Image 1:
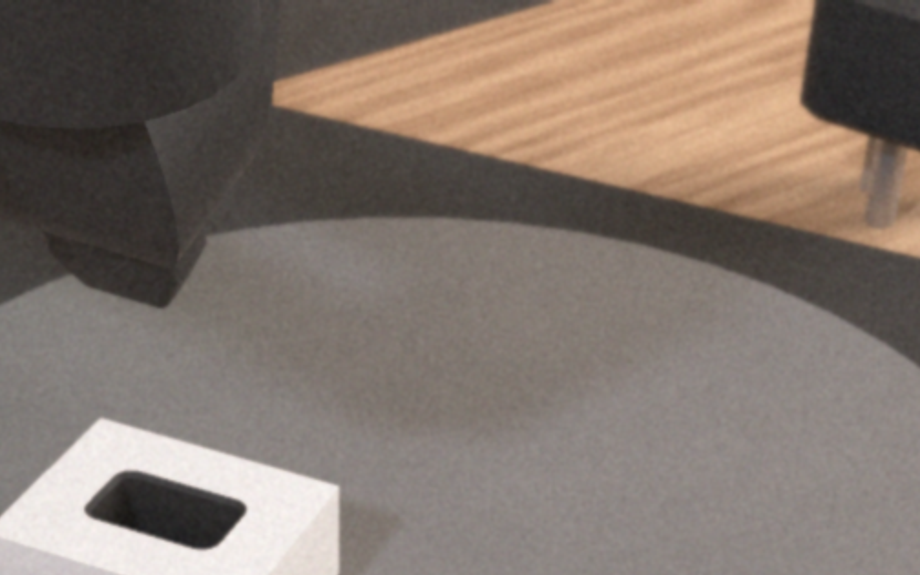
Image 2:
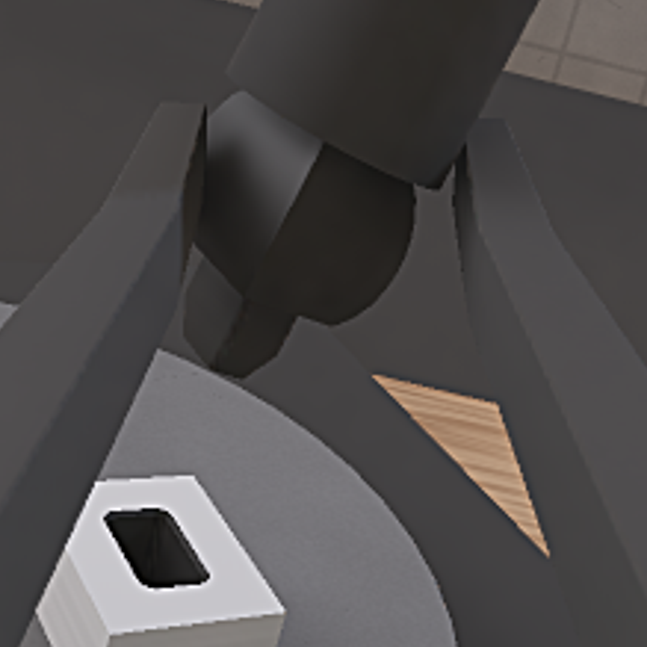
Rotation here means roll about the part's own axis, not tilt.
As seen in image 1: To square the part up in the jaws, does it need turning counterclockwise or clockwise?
clockwise
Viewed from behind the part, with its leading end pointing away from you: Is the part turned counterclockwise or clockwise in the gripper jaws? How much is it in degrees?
31.5 degrees counterclockwise
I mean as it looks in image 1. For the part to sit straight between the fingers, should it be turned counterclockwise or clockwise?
clockwise
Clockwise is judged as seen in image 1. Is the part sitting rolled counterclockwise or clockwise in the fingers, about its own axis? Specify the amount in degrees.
31.5 degrees counterclockwise
